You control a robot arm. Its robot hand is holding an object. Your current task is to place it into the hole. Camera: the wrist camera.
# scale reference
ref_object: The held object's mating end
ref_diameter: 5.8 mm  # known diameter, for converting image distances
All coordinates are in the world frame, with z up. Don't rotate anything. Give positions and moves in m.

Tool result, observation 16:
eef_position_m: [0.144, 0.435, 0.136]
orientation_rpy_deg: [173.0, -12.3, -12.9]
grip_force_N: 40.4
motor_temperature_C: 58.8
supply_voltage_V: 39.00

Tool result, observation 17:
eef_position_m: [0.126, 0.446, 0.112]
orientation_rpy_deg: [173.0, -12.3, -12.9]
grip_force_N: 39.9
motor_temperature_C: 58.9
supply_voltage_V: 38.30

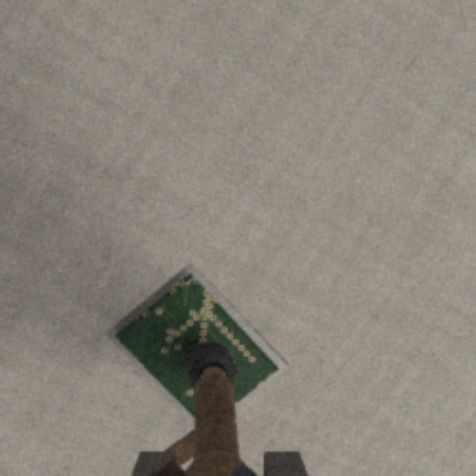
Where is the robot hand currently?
[0.126, 0.446, 0.112]

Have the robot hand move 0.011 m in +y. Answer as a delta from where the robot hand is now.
[0.000, 0.011, 0.000]

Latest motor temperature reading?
58.9 C

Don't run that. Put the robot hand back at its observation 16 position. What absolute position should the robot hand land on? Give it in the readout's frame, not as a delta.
[0.144, 0.435, 0.136]
